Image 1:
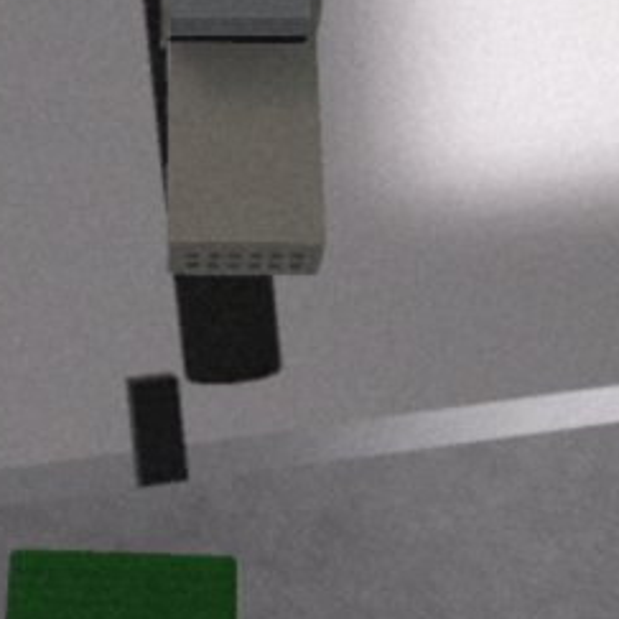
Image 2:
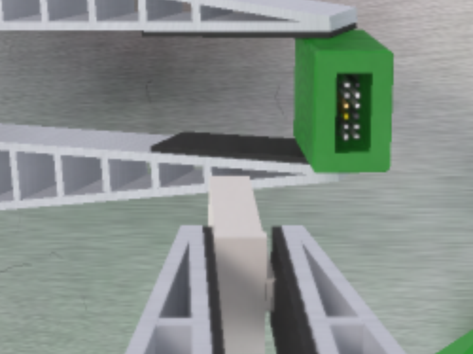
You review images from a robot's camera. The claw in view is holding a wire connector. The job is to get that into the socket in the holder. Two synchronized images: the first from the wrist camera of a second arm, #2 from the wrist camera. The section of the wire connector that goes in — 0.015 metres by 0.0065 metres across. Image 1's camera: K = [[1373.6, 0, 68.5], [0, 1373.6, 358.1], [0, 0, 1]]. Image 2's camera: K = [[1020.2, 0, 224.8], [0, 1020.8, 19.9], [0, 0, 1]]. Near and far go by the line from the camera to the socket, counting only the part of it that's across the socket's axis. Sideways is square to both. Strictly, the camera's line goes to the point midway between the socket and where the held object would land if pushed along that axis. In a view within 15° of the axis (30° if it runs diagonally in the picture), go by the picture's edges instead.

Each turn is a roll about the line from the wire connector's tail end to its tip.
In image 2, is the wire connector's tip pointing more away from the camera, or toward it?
away
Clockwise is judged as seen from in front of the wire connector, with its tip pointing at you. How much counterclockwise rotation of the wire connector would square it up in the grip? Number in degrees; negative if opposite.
0
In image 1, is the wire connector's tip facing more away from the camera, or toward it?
toward
